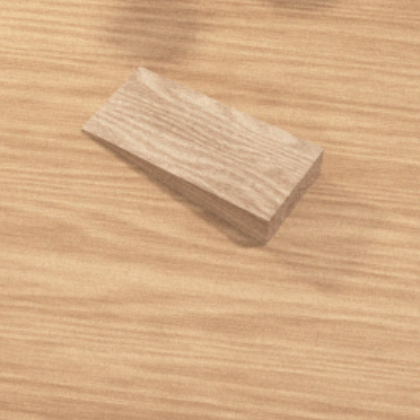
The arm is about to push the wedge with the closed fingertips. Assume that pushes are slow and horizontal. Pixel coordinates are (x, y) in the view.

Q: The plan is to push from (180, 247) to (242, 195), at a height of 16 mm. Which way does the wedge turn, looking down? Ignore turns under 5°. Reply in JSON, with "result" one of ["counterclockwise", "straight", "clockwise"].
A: {"result": "counterclockwise"}
